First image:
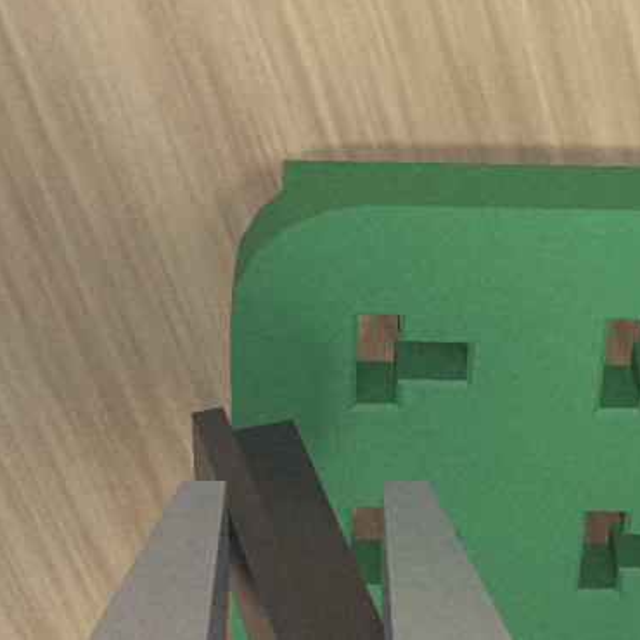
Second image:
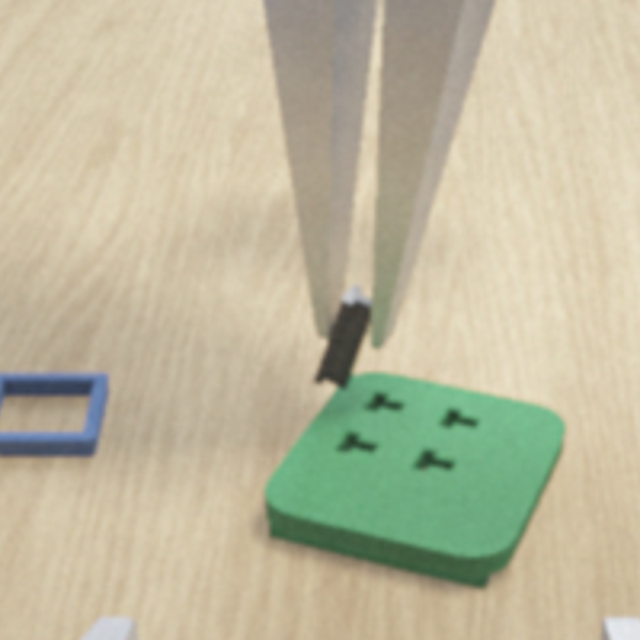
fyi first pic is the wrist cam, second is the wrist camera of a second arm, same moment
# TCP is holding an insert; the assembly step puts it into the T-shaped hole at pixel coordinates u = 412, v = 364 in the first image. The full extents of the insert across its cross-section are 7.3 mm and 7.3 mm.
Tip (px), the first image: (243, 443)
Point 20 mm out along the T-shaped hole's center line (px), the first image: (422, 555)
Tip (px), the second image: (332, 380)
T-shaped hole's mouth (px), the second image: (386, 403)
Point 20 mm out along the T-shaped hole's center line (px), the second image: (388, 327)
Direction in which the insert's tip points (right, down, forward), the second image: [-0.30, 0.75, 0.60]
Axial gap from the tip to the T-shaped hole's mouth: 0.52 cm
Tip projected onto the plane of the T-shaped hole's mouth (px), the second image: (332, 400)
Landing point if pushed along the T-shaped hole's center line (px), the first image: (246, 397)
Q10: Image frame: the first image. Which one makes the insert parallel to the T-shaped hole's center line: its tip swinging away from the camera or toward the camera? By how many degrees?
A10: 1° away
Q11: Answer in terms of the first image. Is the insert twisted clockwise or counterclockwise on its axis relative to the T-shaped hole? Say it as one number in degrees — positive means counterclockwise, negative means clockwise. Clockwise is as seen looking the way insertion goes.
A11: 1
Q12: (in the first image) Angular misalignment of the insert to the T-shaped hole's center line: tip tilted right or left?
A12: Left
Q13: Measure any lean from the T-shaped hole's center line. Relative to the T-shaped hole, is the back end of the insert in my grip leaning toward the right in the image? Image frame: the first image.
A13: Yes
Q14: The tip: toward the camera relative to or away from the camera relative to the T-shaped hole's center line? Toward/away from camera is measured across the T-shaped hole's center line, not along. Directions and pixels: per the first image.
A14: Away
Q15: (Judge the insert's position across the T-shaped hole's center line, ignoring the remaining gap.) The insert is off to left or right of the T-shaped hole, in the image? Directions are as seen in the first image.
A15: Left
